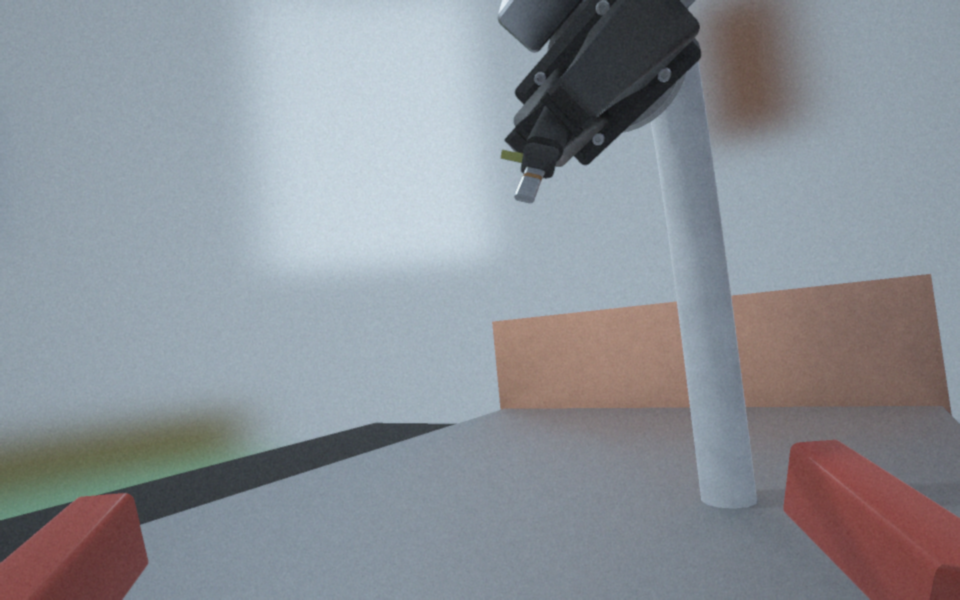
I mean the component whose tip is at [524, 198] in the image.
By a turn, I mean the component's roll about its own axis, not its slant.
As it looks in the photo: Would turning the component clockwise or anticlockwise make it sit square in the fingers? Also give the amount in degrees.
clockwise, 32 deg
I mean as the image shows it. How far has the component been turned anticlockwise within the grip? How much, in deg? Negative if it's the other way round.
32
